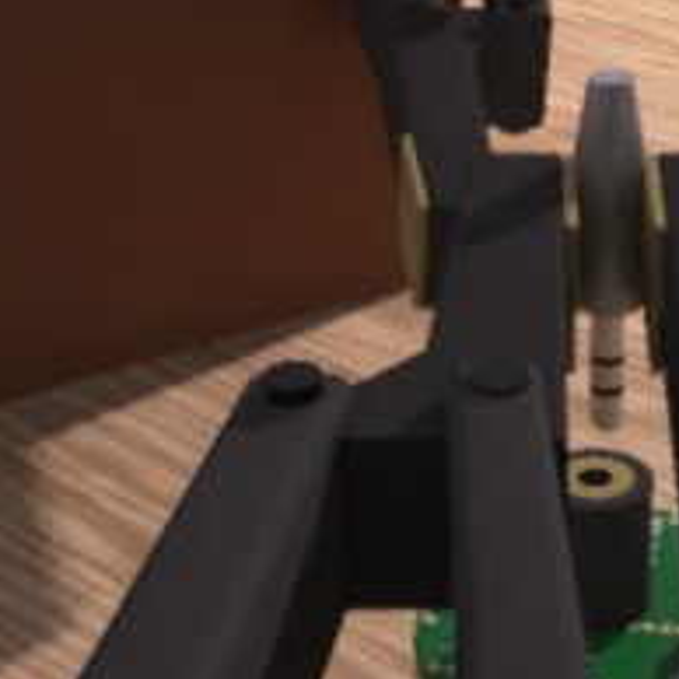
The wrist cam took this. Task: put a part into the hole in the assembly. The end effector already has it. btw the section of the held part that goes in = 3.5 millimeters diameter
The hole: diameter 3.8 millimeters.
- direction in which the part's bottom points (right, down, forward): [0.00, 0.92, 0.40]
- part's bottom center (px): [606, 425]

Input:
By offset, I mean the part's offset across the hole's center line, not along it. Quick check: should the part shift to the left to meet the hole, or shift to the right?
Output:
It should shift to the left.

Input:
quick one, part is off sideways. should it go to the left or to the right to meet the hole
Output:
to the left
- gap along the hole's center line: 5.1 mm
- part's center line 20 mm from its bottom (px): [608, 248]
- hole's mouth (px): [594, 477]
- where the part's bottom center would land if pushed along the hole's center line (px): [605, 468]

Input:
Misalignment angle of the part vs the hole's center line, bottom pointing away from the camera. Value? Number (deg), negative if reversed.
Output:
0

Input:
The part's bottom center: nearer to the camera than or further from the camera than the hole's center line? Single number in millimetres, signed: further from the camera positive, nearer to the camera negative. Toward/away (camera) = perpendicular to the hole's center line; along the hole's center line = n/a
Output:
2.0

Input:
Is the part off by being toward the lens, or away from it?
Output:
Away from the lens, 2.0 mm.
